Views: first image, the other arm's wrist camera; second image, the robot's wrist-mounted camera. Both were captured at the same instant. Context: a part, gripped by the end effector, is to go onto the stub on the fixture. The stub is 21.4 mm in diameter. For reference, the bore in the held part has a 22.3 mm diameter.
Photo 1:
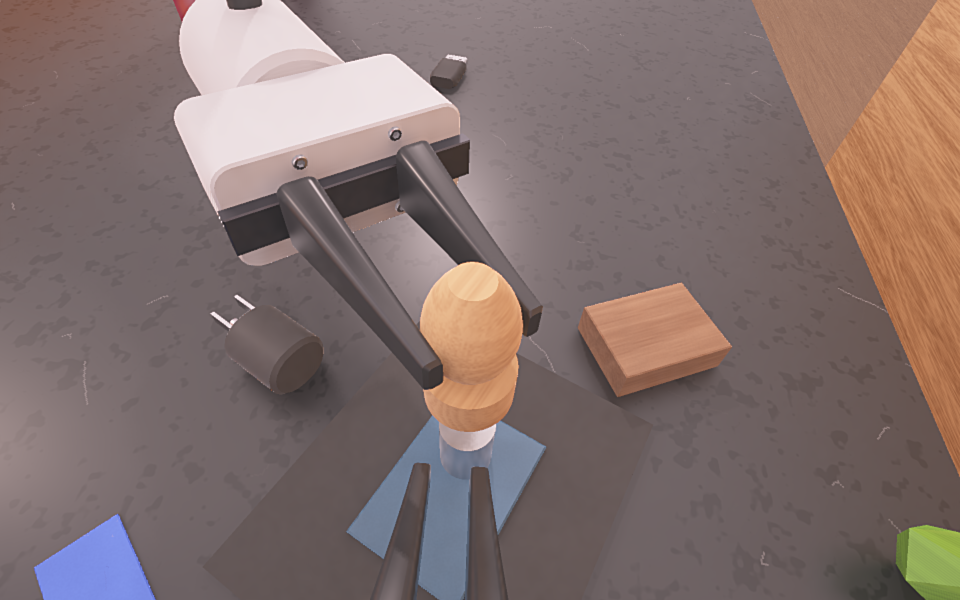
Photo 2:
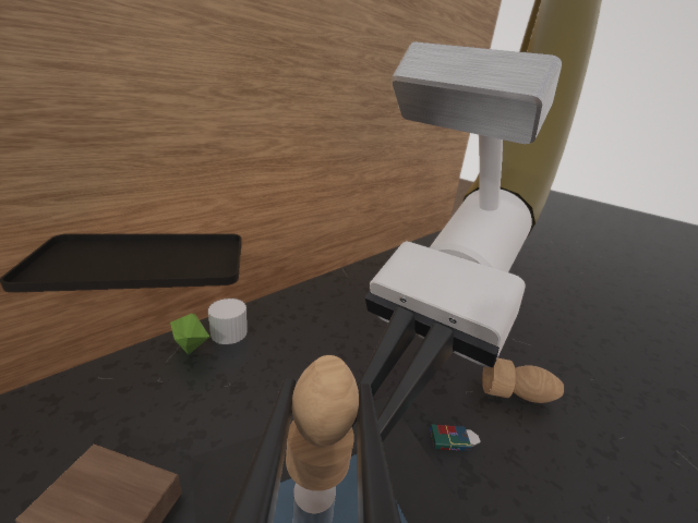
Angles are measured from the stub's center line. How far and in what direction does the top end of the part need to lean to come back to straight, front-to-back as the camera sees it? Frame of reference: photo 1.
2.1° away from the camera

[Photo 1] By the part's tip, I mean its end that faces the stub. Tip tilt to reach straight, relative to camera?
2.1° toward the camera.
